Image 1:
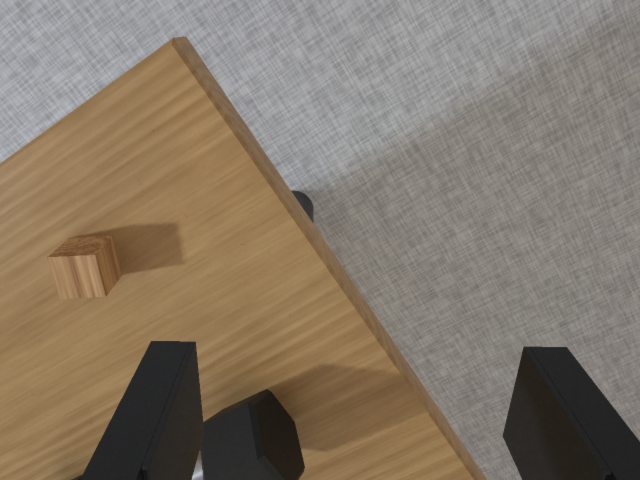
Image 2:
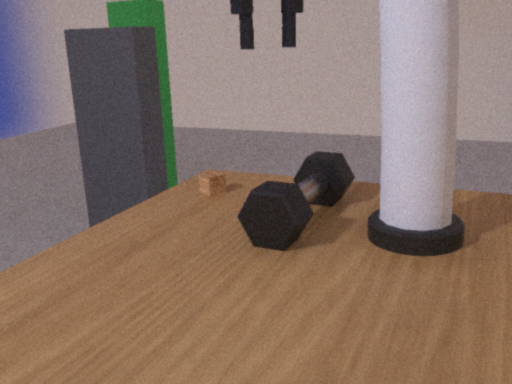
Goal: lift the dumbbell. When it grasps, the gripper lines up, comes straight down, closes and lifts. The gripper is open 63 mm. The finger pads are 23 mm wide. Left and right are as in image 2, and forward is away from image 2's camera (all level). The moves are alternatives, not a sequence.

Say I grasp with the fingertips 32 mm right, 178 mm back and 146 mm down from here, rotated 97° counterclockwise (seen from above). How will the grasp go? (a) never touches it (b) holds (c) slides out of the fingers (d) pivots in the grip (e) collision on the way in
e

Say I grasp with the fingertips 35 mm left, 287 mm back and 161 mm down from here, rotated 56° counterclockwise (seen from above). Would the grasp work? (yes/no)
no

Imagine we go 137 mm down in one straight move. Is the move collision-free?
Yes.
